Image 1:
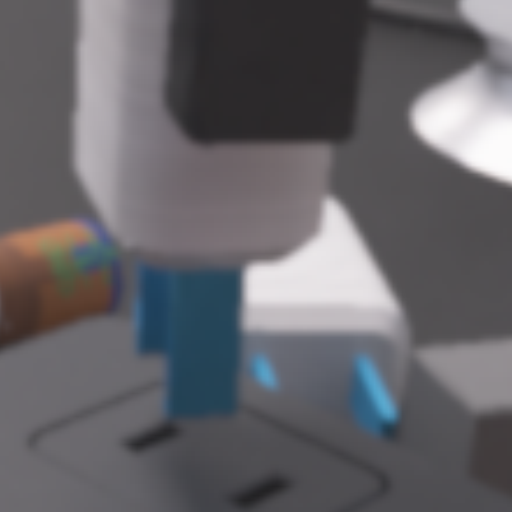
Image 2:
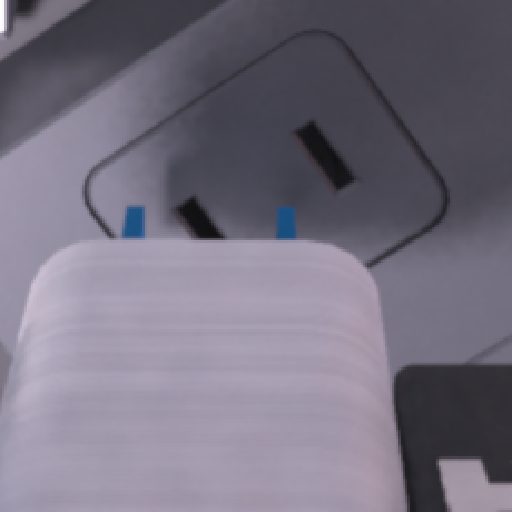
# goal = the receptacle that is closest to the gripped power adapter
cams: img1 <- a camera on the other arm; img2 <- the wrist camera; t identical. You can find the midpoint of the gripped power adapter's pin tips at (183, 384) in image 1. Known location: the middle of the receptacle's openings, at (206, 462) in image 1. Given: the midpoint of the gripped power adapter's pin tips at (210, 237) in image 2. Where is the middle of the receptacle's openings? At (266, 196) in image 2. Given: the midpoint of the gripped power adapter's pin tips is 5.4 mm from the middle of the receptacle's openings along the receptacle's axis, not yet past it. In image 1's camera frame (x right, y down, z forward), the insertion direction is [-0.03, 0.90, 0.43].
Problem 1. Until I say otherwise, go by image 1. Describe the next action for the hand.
Twist the gripped power adapter 35° counterclockwise, as seen from its tail end. Move the gripped power adapter 3 mm right and 4 mm towards the camera. Then slide it straight in.
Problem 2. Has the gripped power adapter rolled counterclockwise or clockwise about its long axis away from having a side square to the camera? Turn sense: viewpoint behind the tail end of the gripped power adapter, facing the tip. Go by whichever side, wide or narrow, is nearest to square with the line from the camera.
counterclockwise
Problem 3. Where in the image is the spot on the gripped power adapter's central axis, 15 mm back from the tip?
(192, 229)
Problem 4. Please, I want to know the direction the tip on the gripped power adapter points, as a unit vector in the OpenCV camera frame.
[-0.01, 0.91, 0.42]
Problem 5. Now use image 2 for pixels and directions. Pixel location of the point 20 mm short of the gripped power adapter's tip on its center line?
(203, 359)
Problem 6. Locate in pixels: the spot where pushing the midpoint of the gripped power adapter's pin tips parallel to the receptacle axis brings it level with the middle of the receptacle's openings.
(211, 211)
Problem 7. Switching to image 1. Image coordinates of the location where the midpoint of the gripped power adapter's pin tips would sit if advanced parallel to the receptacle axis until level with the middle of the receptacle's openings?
(179, 436)
